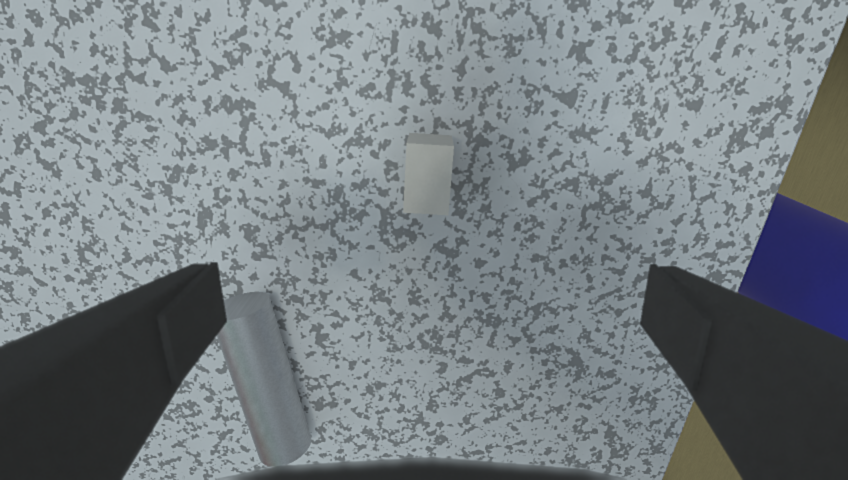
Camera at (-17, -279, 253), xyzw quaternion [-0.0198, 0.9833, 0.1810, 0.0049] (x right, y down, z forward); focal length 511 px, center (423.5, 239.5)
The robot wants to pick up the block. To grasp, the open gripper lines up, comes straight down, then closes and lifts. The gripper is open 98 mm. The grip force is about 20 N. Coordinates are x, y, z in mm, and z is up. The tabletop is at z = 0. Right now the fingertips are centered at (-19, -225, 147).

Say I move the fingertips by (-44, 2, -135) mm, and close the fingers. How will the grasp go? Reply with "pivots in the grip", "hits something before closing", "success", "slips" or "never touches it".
hits something before closing

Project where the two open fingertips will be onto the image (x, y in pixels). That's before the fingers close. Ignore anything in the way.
(422, 173) and (626, 174)

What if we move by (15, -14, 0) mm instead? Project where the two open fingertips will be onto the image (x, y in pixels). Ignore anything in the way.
(150, 234) and (588, 235)
